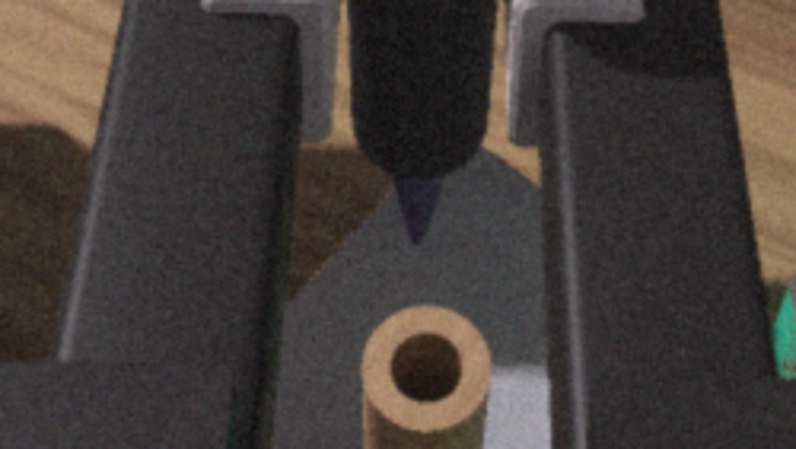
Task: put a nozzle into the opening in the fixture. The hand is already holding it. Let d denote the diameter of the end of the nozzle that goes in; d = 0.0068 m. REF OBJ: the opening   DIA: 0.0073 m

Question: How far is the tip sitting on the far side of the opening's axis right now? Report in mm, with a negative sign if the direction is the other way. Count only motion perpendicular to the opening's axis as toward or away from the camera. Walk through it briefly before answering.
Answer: Tip at (416, 237), opening at (426, 367)
Gap along the axis ≈ 27.5 mm
Pushed straight in, it lands at (414, 354)
Its miss has a component of 12.3 px away from the camera
Scale that way ≈ 9.76 px/mm
Offset = 12.3 / 9.76 = 1.3 mm
Answer: +1.3

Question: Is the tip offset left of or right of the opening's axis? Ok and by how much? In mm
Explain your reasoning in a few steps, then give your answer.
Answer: Tip at (416, 237), opening at (426, 367)
Gap along the axis ≈ 27.5 mm
Pushed straight in, it lands at (414, 354)
Its miss has a component of 12.9 px left
Scale that way ≈ 10.11 px/mm
Offset = 12.9 / 10.11 = 1.3 mm
Answer: left, 1.3 mm

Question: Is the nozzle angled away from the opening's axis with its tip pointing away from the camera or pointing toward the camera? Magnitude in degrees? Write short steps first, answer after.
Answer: If it were straight, the nozzle would be seen about 24° from end-on
It's seen about 24° from end-on
Its back end leans 24 - 24 = 0°
Answer: 0°

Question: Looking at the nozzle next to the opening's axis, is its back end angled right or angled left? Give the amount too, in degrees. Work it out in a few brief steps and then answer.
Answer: Tip at (416, 237)
30 mm back along its center line: (421, 72)
If it were straight, that would be at (421, 72)
The difference has a component of 0.0 px left
At about 13.02 px/mm, that's 0.0 / 13.02 = 0.0 mm
Its back end leans asin(0.0 / 30) = 0° that way
Answer: 0°

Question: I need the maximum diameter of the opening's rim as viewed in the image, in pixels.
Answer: 73 px

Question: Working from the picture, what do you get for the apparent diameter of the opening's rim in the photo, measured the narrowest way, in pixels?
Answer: 70 px

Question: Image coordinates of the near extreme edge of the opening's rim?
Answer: (425, 403)

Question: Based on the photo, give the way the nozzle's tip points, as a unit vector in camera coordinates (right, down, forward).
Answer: [-0.02, 0.59, 0.81]

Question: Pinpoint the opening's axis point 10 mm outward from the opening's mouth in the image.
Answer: (428, 328)
